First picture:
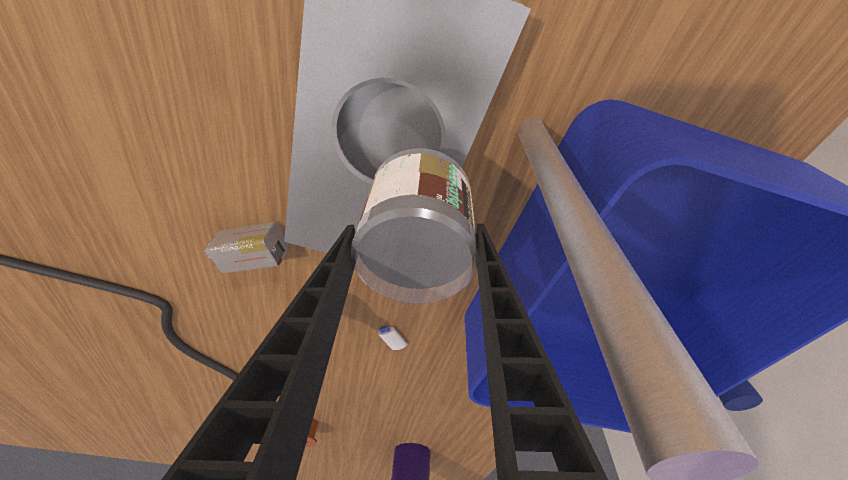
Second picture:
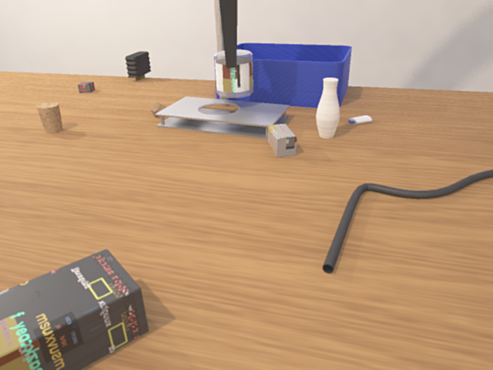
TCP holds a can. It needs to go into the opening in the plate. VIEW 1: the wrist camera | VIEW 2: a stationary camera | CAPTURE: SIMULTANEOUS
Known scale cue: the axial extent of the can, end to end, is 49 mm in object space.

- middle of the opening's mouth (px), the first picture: (388, 138)
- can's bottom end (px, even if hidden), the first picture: (421, 192)
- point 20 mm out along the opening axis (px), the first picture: (382, 158)
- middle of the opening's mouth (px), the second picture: (218, 108)
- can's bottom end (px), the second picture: (235, 93)
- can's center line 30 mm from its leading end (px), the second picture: (234, 69)
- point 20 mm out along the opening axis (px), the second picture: (218, 92)
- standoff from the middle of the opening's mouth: 14.1 mm
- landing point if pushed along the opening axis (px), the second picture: (235, 104)
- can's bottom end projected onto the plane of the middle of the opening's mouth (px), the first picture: (423, 177)
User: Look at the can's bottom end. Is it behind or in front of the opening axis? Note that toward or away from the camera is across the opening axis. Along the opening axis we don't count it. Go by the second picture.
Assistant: behind
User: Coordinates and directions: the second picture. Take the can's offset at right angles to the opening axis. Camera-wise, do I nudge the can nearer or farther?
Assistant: nearer
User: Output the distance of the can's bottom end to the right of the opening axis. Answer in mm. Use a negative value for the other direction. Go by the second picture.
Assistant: 21.0
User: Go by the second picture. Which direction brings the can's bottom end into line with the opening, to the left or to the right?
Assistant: left
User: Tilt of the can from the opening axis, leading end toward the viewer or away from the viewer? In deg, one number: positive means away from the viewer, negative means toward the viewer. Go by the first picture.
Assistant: 1
